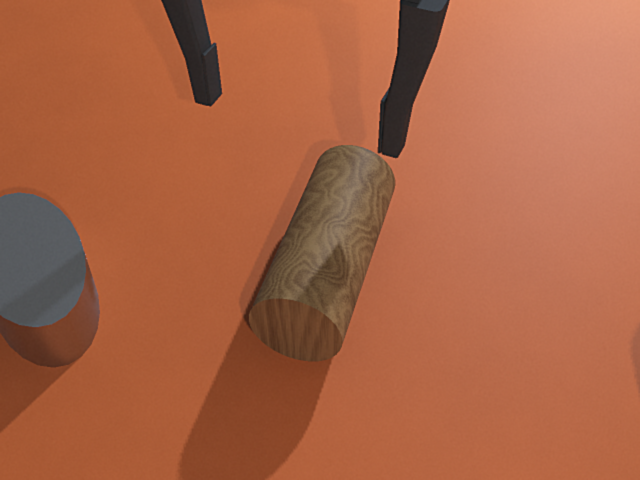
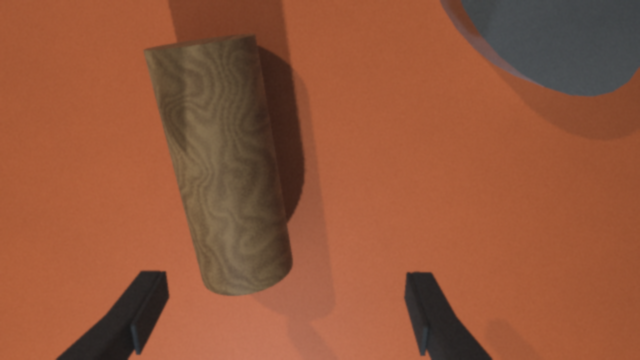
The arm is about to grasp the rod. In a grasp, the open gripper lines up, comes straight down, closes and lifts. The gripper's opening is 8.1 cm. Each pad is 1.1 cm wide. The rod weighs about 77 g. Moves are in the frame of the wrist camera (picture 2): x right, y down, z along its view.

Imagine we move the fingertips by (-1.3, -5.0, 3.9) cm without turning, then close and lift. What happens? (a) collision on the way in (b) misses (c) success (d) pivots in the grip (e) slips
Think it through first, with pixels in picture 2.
Open fingertips: (167, 146) and (356, 147)
Their height above the table: 0.9 cm
Way in: clear.
The fingers overlap it by 3.2 cm from their tips.
Width at the pads: 4.0 cm
Once gripped, the pads press on it head-on.
Weight: about 77 g
Center of mass: (226, 165), 0.5 cm horizontally from the middle of where it's gripped
The pads can hold that.
Answer: c

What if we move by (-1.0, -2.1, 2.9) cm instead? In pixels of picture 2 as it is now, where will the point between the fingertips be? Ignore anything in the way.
(266, 216)

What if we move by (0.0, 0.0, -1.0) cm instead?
(284, 292)

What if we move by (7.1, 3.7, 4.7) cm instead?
(453, 342)

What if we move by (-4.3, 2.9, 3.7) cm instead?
(191, 333)

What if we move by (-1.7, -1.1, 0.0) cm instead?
(237, 252)

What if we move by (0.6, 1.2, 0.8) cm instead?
(305, 312)

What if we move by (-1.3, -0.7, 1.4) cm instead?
(253, 257)
